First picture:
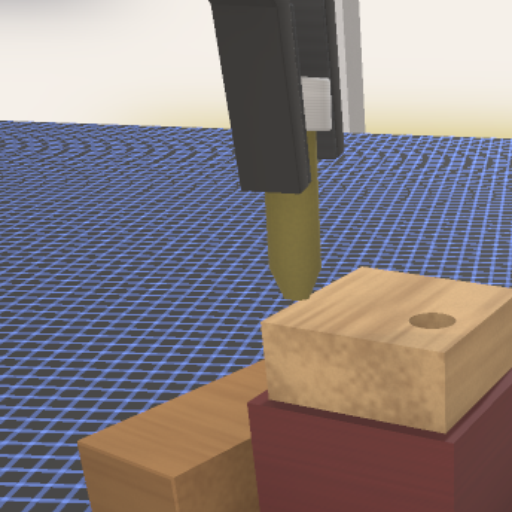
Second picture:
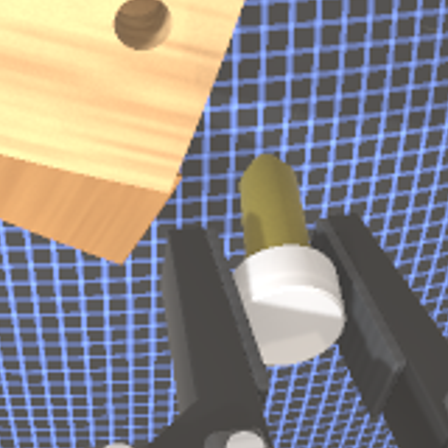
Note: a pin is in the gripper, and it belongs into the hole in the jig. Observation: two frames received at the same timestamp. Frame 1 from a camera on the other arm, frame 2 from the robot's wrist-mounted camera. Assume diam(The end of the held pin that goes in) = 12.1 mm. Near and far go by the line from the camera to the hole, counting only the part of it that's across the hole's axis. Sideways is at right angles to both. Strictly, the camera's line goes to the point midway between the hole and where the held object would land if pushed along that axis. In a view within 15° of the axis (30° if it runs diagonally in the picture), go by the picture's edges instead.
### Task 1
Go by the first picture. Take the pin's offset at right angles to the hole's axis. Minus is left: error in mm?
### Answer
-34 mm

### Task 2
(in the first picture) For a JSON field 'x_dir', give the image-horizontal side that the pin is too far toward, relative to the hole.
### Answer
left

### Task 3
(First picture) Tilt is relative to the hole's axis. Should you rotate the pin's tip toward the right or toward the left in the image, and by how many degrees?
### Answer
Toward the right, 2°

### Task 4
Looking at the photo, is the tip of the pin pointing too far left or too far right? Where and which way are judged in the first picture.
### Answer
It's pointing too far left.

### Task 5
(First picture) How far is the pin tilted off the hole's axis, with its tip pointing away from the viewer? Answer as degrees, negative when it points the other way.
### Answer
-8

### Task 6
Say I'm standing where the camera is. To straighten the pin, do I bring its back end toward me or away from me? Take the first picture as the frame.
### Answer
Toward

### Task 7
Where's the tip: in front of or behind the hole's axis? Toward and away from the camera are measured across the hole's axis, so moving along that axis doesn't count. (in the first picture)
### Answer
in front

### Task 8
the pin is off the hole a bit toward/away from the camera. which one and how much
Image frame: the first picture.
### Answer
toward, 19 mm
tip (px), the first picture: [296, 298]
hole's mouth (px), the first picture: [432, 320]
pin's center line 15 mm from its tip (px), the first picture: [293, 234]
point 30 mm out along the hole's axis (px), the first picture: [430, 208]
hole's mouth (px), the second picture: [143, 23]
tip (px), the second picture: [265, 164]
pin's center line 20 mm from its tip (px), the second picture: [273, 221]
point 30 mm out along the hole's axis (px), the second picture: [156, 87]
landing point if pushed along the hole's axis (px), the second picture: [252, 133]
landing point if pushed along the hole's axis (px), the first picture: [301, 351]
